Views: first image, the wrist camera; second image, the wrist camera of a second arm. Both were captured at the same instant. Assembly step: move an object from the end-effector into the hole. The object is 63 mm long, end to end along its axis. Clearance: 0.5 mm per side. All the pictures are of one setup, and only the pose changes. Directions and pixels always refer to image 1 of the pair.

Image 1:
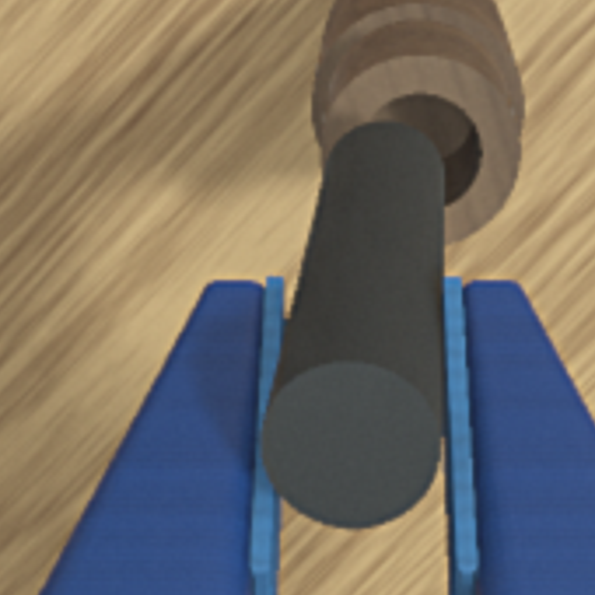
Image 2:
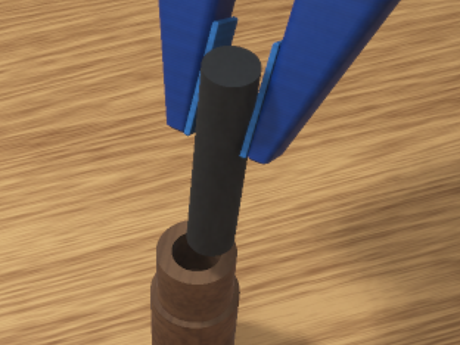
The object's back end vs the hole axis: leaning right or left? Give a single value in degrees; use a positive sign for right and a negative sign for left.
-2
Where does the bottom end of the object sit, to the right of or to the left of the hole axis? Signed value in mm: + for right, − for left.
-4
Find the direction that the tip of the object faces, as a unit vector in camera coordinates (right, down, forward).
[0.05, -0.20, 0.98]

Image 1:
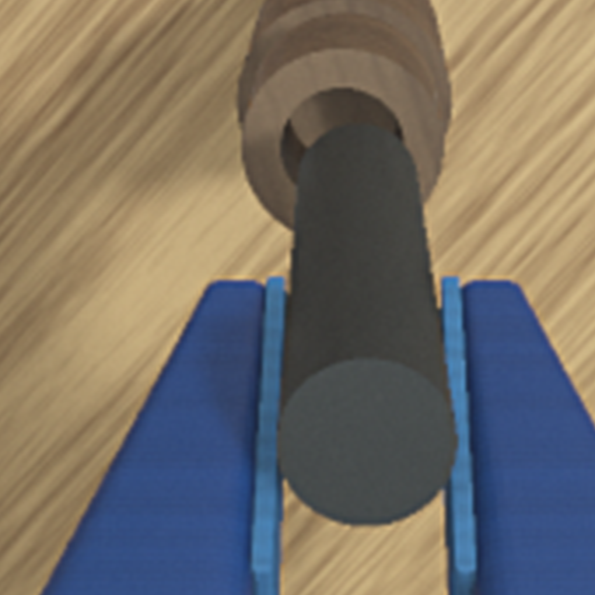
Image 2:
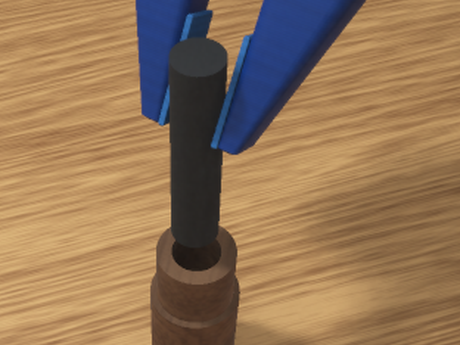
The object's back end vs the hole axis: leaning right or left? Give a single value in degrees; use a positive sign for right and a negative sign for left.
1
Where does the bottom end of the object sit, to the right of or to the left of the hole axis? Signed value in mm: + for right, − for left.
2
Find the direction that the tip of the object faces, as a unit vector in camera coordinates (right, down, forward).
[-0.01, -0.20, 0.98]

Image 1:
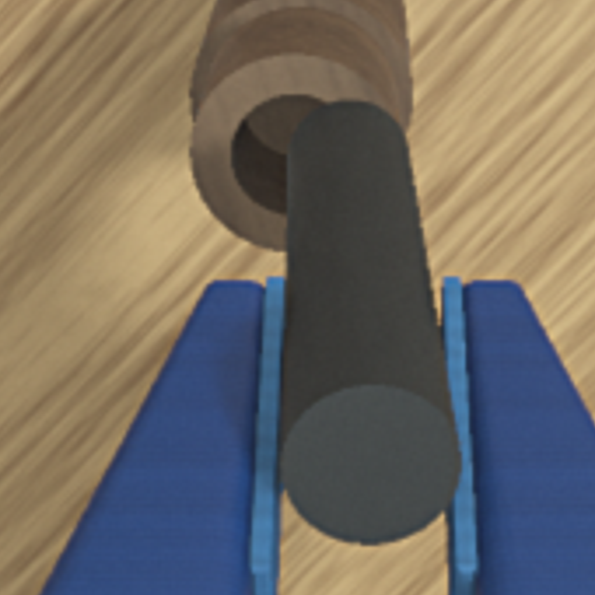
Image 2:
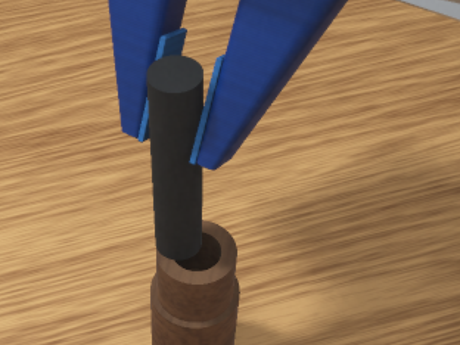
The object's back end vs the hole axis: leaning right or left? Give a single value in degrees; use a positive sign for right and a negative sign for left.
2
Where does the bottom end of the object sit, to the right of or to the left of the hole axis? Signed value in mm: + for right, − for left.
6
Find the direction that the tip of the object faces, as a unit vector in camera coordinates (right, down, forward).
[-0.04, -0.27, 0.96]

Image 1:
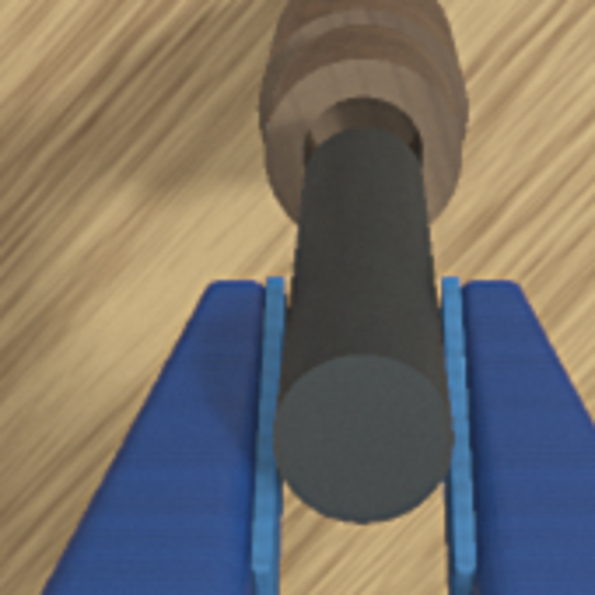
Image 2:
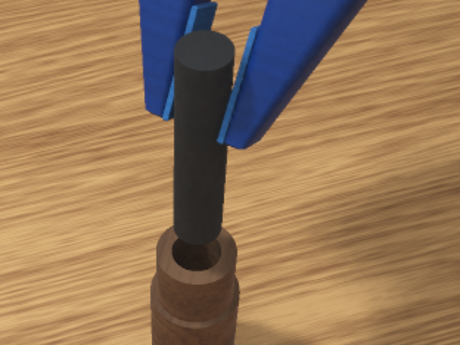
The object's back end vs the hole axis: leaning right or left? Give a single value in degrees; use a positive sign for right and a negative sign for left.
0
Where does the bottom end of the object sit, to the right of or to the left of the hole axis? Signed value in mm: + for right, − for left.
0
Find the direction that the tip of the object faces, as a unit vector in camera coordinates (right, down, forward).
[0.00, -0.18, 0.98]

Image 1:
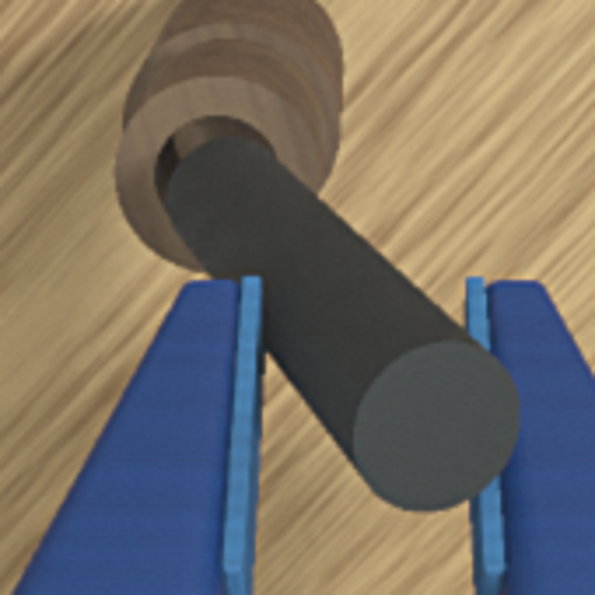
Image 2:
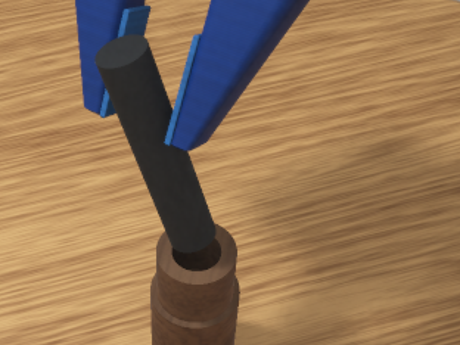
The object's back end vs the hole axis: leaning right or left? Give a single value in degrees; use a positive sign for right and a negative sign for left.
18
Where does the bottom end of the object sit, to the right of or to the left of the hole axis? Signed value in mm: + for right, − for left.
2
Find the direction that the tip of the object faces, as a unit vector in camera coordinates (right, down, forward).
[-0.33, -0.16, 0.93]
